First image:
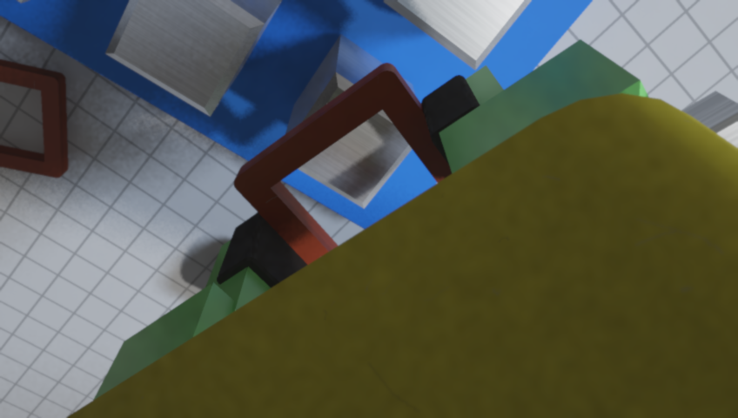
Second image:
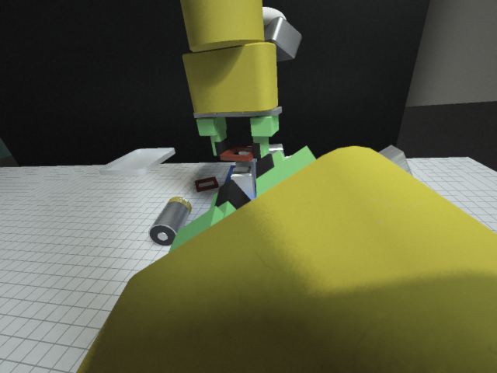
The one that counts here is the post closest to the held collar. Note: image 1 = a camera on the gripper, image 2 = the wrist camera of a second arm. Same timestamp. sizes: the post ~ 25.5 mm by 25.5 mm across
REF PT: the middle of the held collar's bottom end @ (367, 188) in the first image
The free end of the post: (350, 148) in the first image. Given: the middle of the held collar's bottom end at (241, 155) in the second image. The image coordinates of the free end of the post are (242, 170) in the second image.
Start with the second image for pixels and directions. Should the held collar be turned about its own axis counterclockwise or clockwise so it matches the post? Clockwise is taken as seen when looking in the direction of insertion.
counterclockwise

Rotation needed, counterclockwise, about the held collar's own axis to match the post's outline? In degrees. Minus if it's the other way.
+19

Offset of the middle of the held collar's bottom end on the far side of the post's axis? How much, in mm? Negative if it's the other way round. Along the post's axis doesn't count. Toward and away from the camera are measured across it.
-3.2

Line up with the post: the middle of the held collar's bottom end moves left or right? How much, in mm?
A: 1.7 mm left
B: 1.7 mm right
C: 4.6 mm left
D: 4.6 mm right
A

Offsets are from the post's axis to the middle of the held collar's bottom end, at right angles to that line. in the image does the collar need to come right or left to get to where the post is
left

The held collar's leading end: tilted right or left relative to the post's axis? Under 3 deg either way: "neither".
neither
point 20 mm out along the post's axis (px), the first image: (349, 188)
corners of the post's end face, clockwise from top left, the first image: (338, 86), (414, 137), (362, 203), (288, 158)
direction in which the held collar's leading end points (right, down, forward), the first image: [0.01, -0.49, 0.87]
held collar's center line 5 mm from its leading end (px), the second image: (241, 151)
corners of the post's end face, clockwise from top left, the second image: (234, 167), (251, 166), (249, 173), (232, 174)
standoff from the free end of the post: 20.3 mm
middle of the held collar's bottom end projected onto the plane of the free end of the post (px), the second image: (243, 171)
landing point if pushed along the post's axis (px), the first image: (366, 147)

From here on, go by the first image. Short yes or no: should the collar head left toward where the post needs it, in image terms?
Yes

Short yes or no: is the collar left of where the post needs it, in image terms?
No
